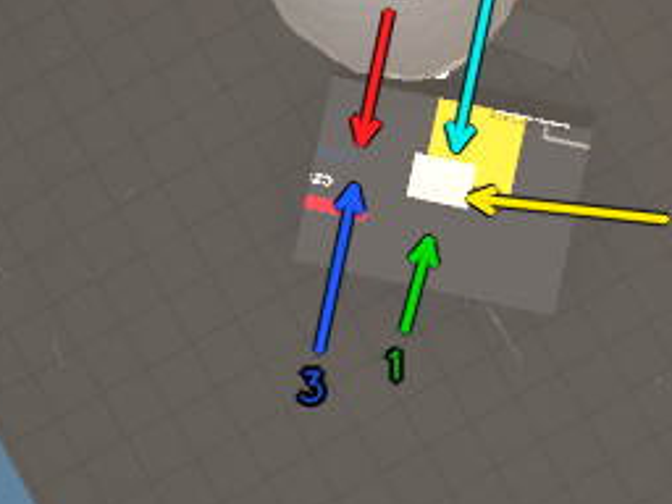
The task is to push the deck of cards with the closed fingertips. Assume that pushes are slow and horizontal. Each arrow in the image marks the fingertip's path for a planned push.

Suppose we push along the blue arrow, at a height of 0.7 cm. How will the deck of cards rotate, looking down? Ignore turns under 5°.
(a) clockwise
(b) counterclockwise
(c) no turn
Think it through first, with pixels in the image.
The push goes from (319, 349) to (353, 187).
In the image, it goes mostly up.
The center of mass is at (442, 193).
The push's line passes left of the center of mass.
Pushing up, left of the center of mass, turns it clockwise.
Answer: a
